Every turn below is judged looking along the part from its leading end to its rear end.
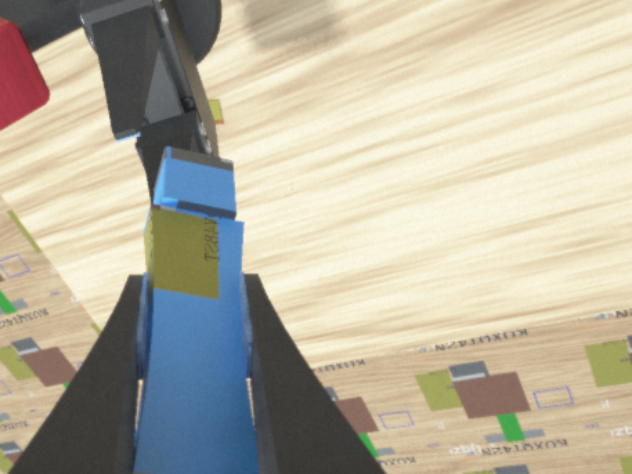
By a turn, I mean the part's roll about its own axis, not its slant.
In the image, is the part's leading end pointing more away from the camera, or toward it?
away
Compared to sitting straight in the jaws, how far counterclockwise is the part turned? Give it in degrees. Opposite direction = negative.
+14.4
